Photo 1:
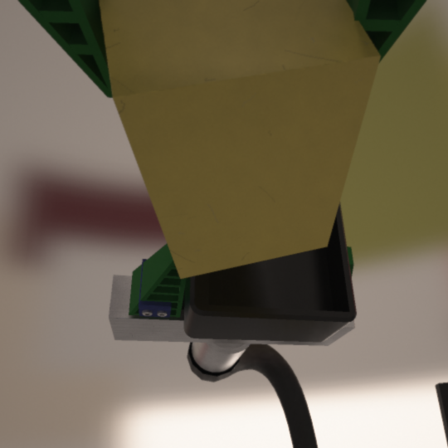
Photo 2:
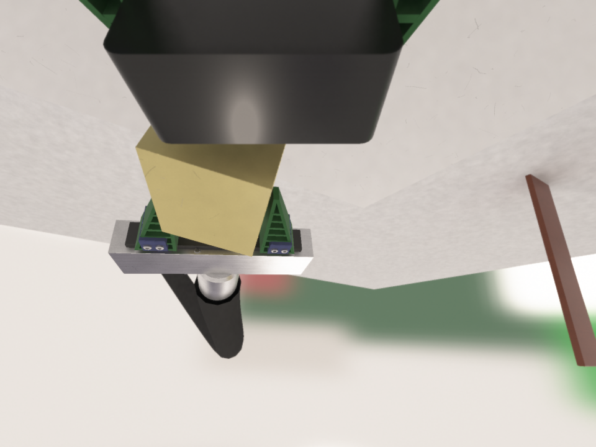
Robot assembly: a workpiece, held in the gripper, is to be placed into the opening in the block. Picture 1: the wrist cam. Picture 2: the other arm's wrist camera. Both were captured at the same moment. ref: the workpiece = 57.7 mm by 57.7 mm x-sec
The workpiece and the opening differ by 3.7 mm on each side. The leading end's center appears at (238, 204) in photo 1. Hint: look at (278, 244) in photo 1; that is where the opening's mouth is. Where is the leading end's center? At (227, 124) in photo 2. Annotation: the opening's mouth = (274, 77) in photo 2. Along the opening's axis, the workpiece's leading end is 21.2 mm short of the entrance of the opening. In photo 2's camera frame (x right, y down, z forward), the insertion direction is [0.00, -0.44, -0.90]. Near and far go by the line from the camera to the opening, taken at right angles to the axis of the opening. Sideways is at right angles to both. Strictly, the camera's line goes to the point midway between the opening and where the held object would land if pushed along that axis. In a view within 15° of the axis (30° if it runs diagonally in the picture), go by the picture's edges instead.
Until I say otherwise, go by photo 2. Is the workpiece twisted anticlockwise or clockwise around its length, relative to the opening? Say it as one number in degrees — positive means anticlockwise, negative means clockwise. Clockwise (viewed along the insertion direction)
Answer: 12

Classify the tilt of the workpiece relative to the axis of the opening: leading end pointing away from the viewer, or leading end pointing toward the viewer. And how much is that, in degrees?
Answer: away, 1°

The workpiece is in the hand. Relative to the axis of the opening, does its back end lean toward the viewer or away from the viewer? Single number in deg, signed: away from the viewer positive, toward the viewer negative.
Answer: -1

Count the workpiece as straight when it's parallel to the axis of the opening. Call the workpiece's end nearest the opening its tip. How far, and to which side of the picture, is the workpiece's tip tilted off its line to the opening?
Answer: 15° to the right

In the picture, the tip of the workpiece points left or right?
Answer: right

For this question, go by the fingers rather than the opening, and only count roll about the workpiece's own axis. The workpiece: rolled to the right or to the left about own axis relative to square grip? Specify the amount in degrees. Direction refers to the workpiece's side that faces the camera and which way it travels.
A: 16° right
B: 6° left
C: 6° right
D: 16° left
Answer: D
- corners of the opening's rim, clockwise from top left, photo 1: (209, 179), (333, 196), (349, 312), (208, 304)
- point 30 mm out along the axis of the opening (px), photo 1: (299, 206)
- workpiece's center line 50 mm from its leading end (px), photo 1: (230, 94)
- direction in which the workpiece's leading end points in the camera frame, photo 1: [-0.01, 0.44, 0.90]
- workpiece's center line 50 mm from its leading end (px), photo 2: (223, 186)
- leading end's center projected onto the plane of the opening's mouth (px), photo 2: (215, 84)
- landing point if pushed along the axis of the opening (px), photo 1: (229, 231)
